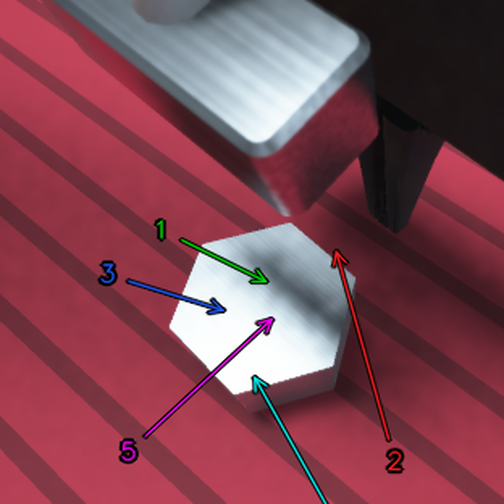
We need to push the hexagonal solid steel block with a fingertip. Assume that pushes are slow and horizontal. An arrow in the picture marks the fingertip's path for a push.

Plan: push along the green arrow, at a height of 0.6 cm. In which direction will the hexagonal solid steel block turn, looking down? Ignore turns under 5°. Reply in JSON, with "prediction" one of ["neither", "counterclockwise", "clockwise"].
{"prediction": "clockwise"}
